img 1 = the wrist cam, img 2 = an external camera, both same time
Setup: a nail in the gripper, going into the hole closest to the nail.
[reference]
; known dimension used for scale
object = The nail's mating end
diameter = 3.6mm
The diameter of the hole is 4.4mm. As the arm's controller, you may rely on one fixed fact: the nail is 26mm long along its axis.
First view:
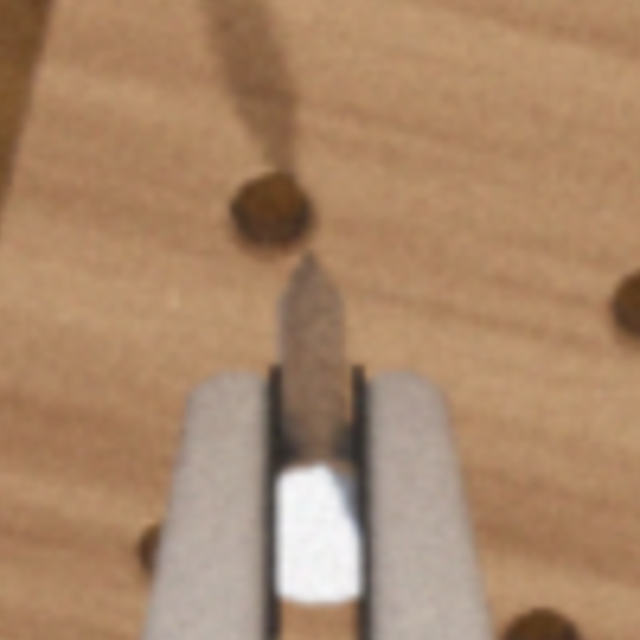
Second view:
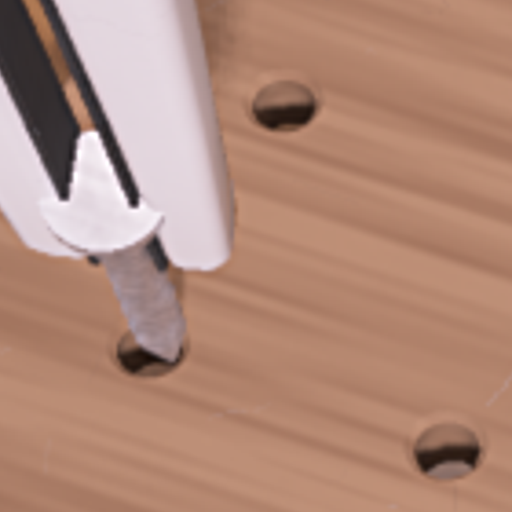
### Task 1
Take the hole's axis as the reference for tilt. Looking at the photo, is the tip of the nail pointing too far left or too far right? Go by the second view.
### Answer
It's pointing too far right.
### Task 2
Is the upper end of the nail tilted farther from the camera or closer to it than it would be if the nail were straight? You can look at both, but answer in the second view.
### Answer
closer
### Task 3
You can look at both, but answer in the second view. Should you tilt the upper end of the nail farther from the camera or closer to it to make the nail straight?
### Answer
farther
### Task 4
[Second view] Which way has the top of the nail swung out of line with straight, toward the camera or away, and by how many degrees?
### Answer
Toward the camera, 11°
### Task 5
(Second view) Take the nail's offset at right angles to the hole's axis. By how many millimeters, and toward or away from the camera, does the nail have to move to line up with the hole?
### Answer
2.4 mm away from the camera.
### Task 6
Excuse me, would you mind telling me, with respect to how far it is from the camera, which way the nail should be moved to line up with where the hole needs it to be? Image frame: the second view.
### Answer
Farther from the camera
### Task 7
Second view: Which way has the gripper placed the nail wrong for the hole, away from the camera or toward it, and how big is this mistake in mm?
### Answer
Toward the camera, 2.4 mm.
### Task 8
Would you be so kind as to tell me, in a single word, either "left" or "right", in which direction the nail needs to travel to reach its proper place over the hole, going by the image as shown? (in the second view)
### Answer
left
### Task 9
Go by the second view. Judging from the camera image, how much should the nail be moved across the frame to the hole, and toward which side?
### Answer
1.3 mm toward the left
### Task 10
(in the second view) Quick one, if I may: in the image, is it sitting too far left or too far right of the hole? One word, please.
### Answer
right
